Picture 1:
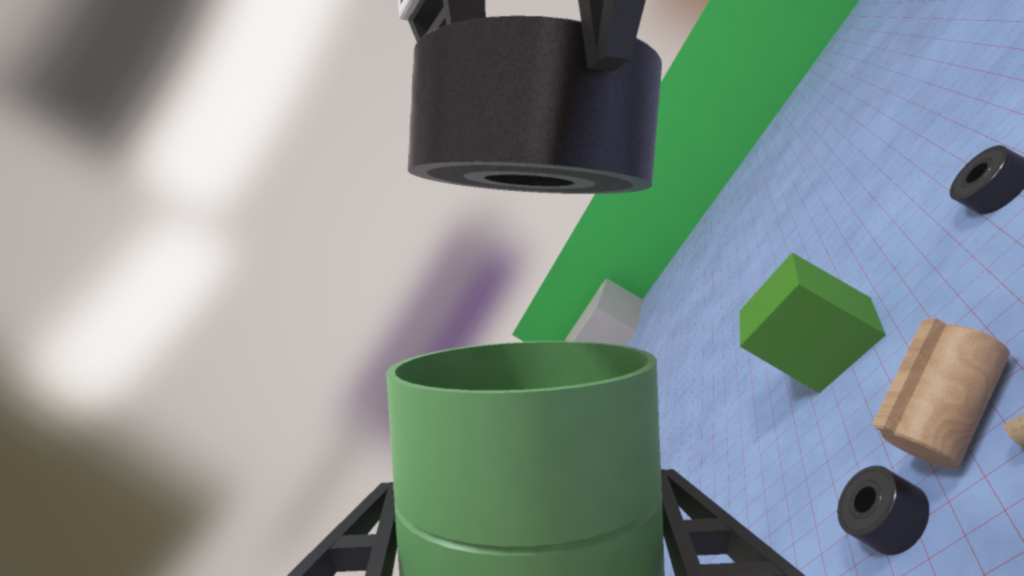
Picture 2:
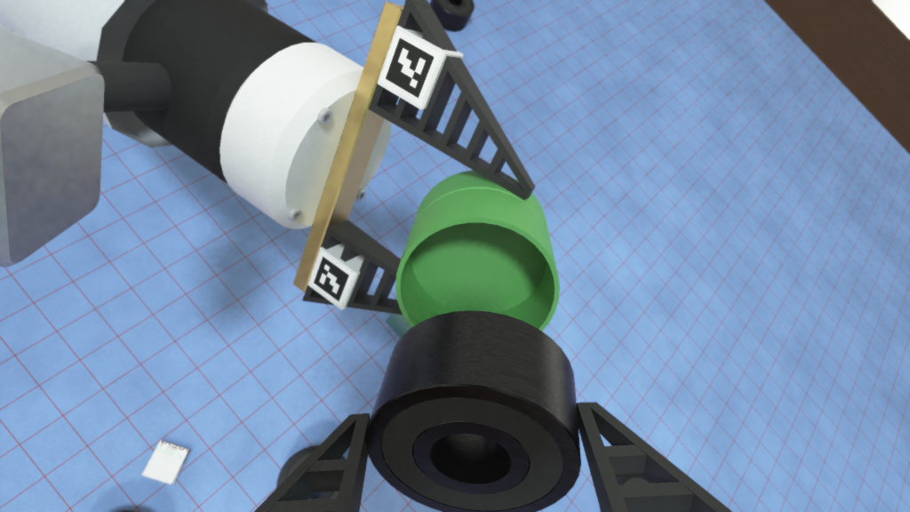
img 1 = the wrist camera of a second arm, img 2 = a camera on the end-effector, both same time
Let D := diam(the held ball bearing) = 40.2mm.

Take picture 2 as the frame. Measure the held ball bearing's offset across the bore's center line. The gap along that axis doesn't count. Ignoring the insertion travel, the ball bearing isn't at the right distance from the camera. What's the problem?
It's too far from the camera.
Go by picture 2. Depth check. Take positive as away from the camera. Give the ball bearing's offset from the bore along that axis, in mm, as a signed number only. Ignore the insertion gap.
+3.9
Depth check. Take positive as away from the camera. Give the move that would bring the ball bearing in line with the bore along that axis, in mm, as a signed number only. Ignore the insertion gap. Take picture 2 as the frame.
-3.9
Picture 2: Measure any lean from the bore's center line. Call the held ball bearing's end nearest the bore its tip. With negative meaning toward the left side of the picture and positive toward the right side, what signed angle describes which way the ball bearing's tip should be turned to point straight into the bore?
-4°
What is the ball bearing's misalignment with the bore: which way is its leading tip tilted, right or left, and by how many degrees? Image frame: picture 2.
Right, 4 degrees
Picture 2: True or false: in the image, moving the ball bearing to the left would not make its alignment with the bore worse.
True
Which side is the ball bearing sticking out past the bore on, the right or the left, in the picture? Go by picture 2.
right
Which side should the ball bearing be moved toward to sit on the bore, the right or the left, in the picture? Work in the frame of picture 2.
left
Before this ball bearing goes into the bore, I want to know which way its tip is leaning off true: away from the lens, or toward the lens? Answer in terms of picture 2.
Toward the lens
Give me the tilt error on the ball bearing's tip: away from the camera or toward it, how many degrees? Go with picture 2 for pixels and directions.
Toward the camera, 6°
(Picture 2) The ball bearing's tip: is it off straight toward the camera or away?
Toward, by 6°.
